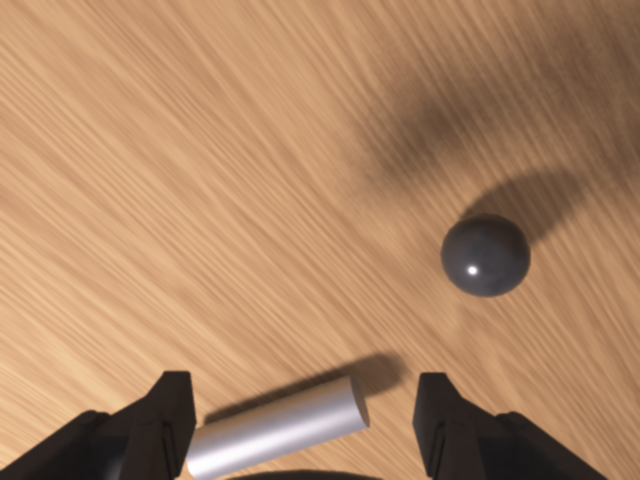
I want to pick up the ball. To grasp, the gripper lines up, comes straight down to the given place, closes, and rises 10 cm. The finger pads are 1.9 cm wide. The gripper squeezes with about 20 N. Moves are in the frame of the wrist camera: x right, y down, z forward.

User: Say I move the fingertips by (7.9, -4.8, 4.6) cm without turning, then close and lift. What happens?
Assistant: It's held firmly, and lifts cleanly.
